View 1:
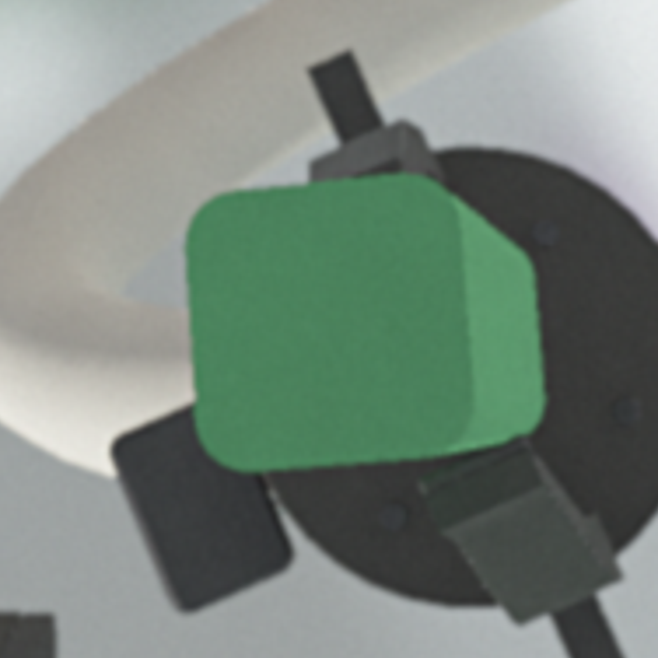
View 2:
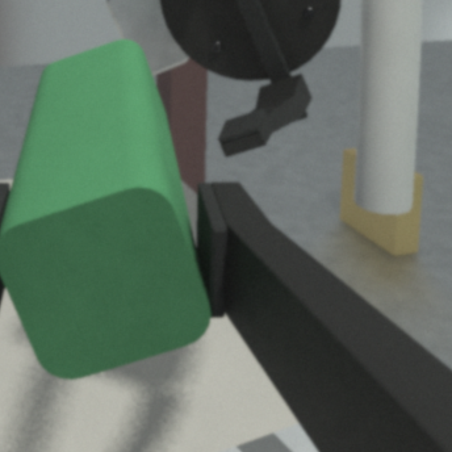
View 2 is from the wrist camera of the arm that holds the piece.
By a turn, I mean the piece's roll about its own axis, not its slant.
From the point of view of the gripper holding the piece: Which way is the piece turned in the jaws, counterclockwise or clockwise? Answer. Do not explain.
Counterclockwise
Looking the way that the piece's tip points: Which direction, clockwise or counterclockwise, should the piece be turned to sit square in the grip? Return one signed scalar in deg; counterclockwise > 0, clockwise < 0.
-19.6
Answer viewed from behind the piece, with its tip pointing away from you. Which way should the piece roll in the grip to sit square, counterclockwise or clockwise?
Clockwise
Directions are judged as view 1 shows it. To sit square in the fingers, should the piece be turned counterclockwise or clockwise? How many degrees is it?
Counterclockwise, 19.6°
